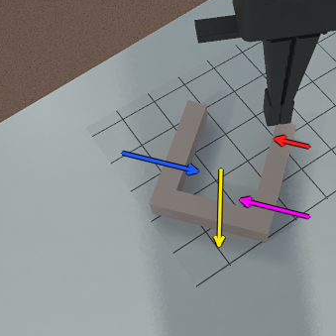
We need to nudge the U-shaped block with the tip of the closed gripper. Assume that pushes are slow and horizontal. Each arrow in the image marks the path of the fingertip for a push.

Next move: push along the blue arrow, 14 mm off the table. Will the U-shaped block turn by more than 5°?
No
